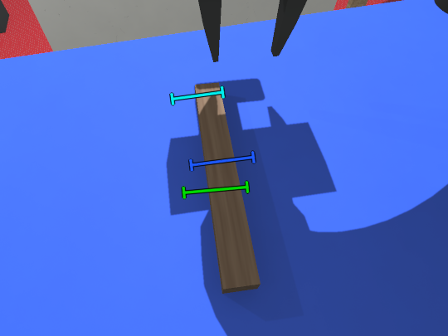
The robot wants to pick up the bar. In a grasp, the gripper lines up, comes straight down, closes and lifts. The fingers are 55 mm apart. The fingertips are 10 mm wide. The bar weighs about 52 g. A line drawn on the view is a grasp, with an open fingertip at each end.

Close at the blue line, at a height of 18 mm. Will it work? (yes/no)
no
